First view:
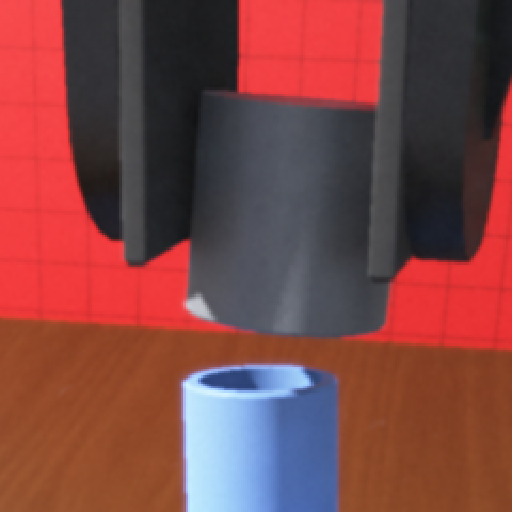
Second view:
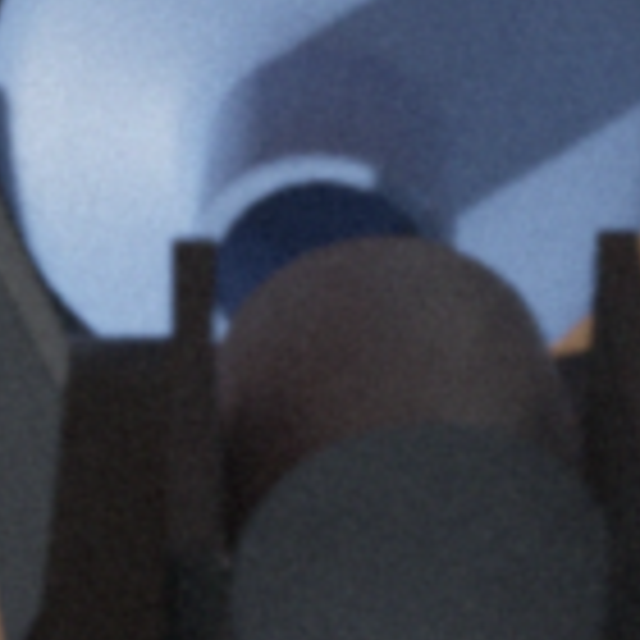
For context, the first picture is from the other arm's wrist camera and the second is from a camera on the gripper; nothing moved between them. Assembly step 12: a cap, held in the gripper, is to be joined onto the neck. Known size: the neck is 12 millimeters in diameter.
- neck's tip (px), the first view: (260, 378)
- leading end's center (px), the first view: (285, 316)
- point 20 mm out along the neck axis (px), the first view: (257, 108)
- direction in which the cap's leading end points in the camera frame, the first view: [-0.08, 0.93, 0.35]
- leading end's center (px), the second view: (380, 387)
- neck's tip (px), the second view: (322, 278)
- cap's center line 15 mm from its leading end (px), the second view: (421, 582)
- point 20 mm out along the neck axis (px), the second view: (310, 519)
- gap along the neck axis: 5 mm
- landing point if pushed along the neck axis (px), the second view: (380, 329)
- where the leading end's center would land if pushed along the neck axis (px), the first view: (285, 386)
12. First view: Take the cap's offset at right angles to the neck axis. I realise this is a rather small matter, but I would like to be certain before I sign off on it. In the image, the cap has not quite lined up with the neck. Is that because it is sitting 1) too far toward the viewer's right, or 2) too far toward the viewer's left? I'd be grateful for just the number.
1
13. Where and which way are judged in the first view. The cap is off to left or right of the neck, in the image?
Right
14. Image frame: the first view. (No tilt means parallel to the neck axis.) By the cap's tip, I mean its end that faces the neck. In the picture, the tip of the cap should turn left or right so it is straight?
right
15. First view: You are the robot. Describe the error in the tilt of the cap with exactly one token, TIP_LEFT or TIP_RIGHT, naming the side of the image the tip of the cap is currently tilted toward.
TIP_LEFT
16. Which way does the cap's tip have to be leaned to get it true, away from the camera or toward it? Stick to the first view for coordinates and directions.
Toward
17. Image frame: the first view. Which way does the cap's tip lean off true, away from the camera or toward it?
Away
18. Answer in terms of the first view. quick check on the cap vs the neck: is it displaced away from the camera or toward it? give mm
toward the camera, 3 mm
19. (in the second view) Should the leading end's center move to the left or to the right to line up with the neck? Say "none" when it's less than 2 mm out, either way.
left
